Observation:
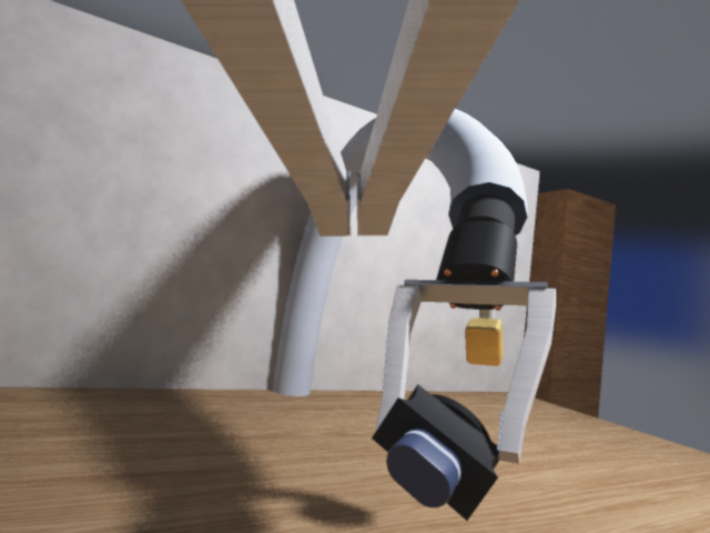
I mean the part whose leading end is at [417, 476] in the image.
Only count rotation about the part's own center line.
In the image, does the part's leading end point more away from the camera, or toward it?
Toward
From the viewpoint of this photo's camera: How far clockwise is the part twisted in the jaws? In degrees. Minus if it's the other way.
32
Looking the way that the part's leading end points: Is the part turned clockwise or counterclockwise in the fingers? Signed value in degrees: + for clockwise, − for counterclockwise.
-32
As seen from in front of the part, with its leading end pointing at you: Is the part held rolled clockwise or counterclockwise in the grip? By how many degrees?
32° clockwise
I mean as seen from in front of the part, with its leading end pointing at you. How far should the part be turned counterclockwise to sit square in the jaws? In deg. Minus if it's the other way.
32
